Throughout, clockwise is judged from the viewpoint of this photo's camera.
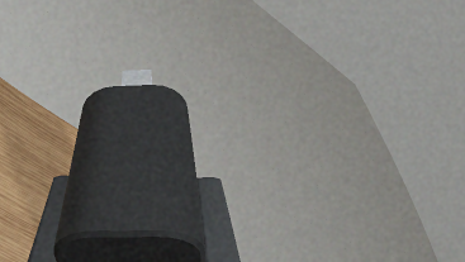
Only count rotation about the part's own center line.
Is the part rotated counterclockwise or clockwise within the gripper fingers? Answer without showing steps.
Counterclockwise
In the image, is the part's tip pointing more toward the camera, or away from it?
Away
